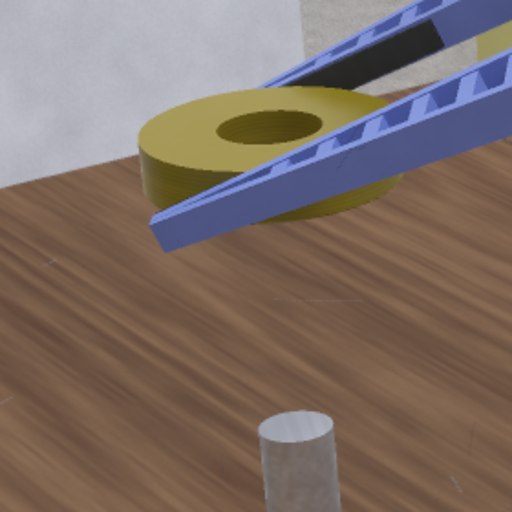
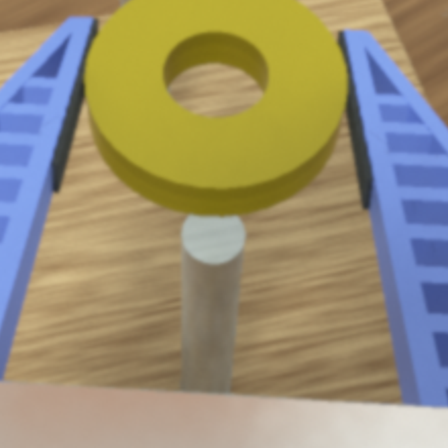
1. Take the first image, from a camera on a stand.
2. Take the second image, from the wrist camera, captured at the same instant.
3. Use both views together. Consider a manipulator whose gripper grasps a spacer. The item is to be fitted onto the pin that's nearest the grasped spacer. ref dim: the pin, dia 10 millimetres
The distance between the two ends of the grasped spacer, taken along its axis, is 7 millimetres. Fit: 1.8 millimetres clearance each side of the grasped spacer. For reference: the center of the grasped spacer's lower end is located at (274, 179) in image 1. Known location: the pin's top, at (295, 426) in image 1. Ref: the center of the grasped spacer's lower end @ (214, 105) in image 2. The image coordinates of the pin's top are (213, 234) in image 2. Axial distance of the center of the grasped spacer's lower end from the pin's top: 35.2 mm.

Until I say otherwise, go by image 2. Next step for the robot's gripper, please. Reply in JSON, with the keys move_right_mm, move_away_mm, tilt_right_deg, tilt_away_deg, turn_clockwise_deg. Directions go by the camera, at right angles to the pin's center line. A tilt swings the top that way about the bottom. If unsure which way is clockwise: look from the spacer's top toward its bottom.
{"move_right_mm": 0.7, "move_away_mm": 0.5, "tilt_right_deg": 0, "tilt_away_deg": 0, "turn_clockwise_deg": 0}
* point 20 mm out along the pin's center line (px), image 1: (282, 287)
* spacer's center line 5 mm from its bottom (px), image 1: (271, 142)
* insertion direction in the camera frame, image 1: [0.03, 0.91, 0.41]
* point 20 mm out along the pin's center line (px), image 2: (216, 164)
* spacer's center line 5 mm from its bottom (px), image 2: (215, 82)
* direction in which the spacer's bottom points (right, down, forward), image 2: [-0.01, 0.69, 0.73]
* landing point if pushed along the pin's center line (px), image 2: (208, 236)
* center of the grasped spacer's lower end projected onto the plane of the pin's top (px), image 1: (299, 428)
